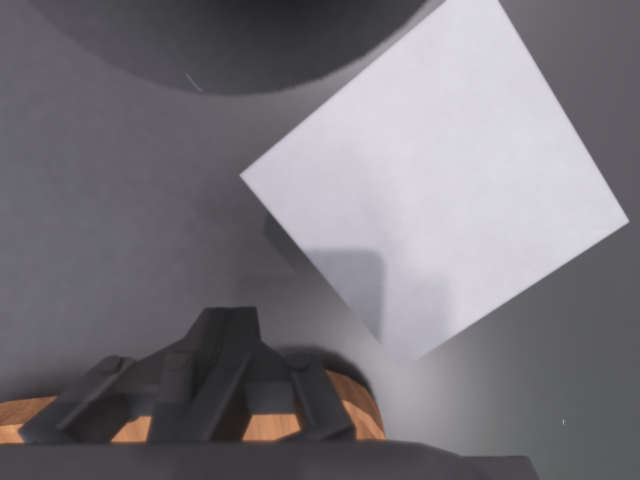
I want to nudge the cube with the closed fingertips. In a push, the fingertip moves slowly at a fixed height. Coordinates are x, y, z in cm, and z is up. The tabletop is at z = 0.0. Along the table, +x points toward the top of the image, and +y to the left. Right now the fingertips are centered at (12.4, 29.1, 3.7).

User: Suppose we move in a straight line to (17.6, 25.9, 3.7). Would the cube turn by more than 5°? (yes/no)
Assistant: yes
